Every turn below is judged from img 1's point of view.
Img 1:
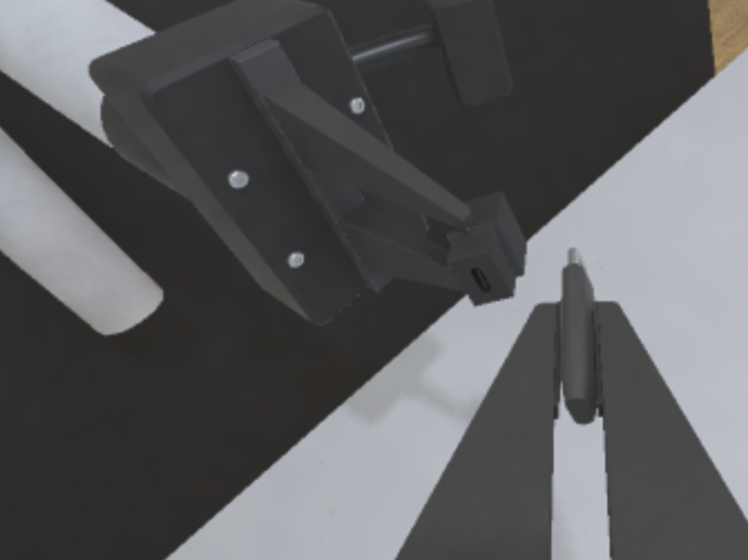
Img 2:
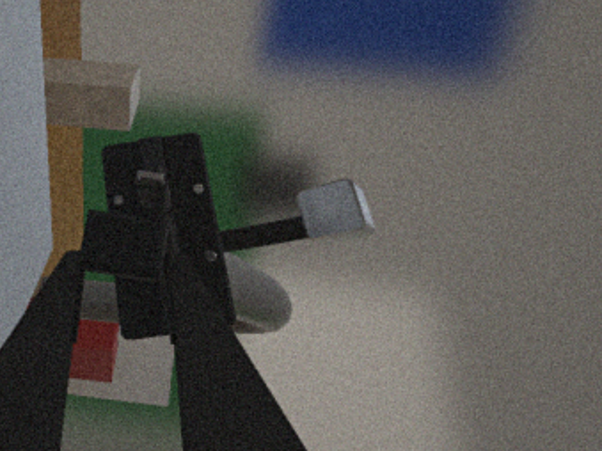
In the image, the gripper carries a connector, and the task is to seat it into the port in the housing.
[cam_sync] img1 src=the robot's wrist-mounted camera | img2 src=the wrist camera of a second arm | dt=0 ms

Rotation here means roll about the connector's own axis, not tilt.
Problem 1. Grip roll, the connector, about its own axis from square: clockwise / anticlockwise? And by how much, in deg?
anticlockwise, 19°
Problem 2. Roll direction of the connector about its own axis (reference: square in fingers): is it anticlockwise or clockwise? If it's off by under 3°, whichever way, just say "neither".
anticlockwise
